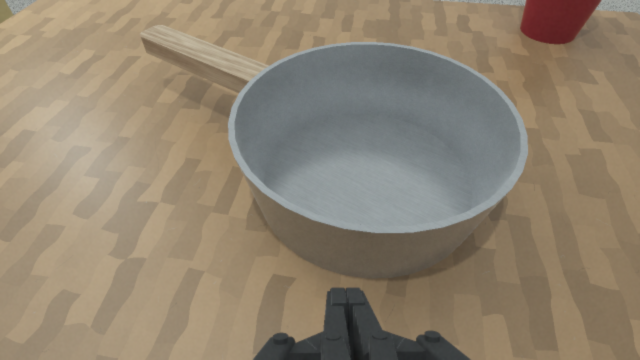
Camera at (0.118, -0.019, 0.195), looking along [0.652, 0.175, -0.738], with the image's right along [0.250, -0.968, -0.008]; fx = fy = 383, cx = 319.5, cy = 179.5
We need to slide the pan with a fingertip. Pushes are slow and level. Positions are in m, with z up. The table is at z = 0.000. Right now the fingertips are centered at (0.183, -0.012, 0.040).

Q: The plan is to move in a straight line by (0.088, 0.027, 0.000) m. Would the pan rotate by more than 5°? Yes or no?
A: Yes

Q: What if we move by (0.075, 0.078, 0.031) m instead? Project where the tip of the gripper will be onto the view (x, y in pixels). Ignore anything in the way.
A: (229, 119)

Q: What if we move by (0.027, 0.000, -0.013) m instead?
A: (356, 275)
